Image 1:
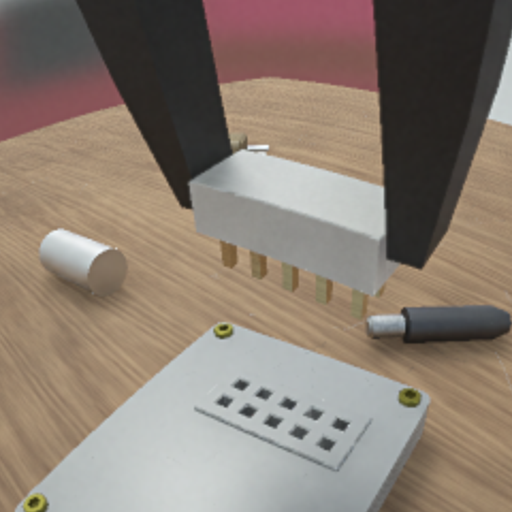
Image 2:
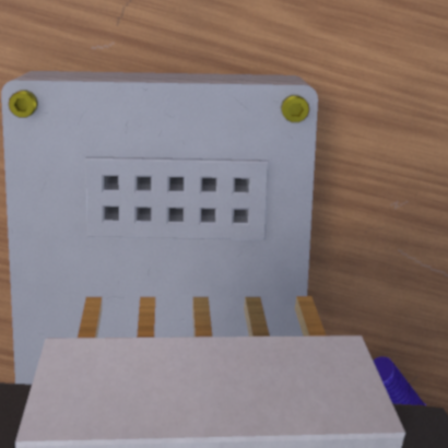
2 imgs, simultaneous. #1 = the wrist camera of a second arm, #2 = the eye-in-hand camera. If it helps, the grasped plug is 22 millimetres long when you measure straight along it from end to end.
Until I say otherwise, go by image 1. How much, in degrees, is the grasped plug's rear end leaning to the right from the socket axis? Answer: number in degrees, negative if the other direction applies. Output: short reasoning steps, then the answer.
Leading end at (301,277)
20 mm back along its center line: (300,196)
If it were straight, that would be at (302,189)
The difference has a component of 1.9 px to the left
At about 5.24 px/mm, that's 1.9 / 5.24 = 0.4 mm
Its rear end leans asin(0.4 / 20) = 1° that way, so its leading end points to the right
Final answer: -1

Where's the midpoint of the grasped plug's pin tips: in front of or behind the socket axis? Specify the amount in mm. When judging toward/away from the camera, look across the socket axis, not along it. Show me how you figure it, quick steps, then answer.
Image 1: leading end at (301,277), socket at (281,411)
Image 2: leading end at (198,323), socket at (176,200)
Let g be the gap along the axis, d the offset away from image 1's camera, and s the offset to the right in image 1
s ≈ 5.2 mm
In image 1 it looks 28.6 mm out along the axis: 0.72 g + 0.69 d - 0.02 s = 28.6
In image 2 it looks 17.7 mm out along the axis: 0.44 g - 0.71 d - 0.55 s = 17.7
Solving: g = 42.4 mm, d = -2.7 mm
Final answer: In front, 2.7 mm

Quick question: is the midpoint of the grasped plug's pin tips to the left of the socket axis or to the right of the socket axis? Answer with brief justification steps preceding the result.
Leading end at (301,277), socket at (281,411)
Gap along the axis ≈ 42.3 mm
Pushed straight in, it lands at (300,418)
Its miss has a component of 19.4 px to the right
Scale that way ≈ 3.74 px/mm
Offset = 19.4 / 3.74 = 5.2 mm
Final answer: Right

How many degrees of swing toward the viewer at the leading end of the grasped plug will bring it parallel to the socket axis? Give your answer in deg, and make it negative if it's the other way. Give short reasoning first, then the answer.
If it were straight, the grasped plug would be seen about 61° from end-on
It's seen about 52° from end-on
Its rear end leans 61 - 52 = 9° toward the viewer, so its leading end points away from the viewer
Final answer: 9

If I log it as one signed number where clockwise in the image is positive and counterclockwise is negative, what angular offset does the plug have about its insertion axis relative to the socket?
2°

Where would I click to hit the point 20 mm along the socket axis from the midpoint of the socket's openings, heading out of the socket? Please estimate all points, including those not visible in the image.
(279,352)

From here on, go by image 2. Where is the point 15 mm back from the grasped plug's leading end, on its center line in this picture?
(206,425)

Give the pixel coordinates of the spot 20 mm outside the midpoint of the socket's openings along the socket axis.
(170,245)

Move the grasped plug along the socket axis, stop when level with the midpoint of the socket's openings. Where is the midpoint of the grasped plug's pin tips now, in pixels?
(199,199)

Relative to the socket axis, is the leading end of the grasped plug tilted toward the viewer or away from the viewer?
Toward

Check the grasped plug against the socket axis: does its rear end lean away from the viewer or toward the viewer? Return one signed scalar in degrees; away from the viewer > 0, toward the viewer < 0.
8

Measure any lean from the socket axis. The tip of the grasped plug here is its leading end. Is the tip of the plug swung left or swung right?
It's swung left.

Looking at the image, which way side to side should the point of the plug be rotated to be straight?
Right
